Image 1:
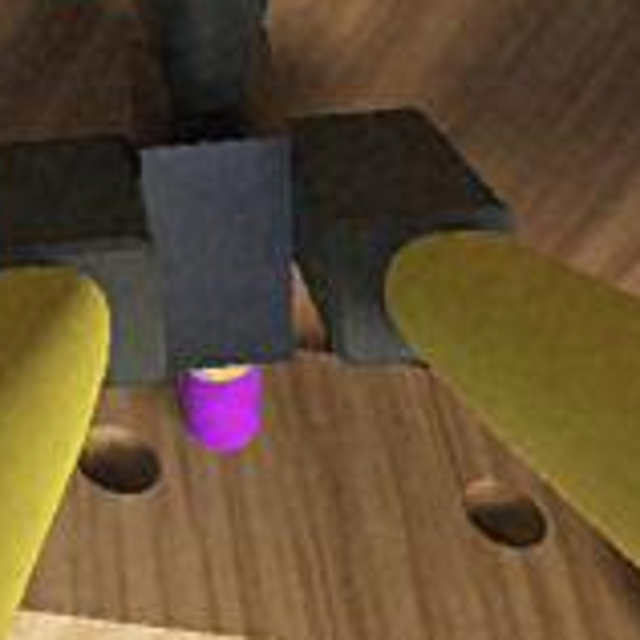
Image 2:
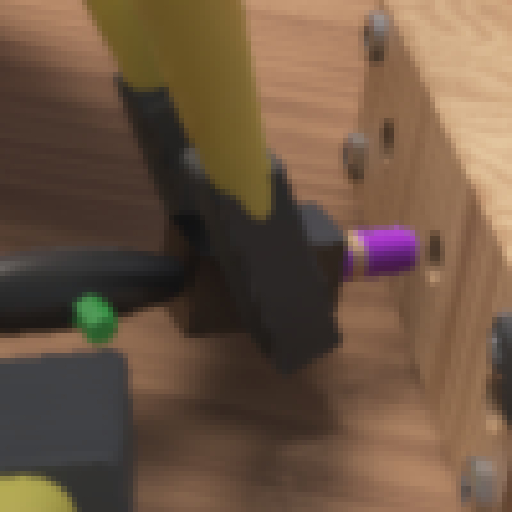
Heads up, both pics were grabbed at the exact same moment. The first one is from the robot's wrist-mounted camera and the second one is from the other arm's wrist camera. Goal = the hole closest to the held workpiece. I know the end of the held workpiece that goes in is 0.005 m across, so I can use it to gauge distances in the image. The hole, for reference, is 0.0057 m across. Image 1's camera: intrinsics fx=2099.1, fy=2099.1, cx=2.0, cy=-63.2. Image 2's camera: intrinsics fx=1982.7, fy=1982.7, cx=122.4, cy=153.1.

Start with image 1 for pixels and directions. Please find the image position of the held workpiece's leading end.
(220, 425)

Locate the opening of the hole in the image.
(117, 459)

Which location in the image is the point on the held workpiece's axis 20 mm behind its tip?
(210, 190)

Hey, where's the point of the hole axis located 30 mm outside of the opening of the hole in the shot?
(252, 82)

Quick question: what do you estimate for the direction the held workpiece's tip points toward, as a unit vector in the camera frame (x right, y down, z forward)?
[0.09, 0.82, 0.56]

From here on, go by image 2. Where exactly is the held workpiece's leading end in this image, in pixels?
(408, 251)

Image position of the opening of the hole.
(434, 257)

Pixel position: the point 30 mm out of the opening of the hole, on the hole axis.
(151, 244)

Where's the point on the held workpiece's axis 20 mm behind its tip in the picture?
(244, 269)

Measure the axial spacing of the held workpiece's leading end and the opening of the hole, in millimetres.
0.8

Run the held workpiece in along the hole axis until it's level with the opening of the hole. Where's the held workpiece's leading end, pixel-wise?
(415, 251)

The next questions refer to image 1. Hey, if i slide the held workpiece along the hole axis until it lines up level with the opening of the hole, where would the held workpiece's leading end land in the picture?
(217, 433)

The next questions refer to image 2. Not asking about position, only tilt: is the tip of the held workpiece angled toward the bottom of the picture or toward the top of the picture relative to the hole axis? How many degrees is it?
8° up

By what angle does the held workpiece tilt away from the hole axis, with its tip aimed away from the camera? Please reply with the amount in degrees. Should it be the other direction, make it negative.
16

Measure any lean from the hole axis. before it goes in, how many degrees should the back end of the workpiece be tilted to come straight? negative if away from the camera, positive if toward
-16°

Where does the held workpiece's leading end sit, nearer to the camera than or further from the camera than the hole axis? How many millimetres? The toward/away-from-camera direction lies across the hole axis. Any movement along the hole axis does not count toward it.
7.8 mm further

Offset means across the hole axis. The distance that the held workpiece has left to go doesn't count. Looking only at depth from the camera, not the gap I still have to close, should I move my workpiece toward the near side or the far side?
Toward the near side.

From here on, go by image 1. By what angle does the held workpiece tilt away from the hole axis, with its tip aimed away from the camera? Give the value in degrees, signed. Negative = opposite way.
8

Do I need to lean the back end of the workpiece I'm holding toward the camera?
No.

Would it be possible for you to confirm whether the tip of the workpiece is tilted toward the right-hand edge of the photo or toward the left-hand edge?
It is tilted toward the right-hand edge.

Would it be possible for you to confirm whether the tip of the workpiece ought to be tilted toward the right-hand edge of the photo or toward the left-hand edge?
It ought to be tilted toward the left-hand edge.

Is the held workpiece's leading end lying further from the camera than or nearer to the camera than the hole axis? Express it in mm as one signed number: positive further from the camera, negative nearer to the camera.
5.7
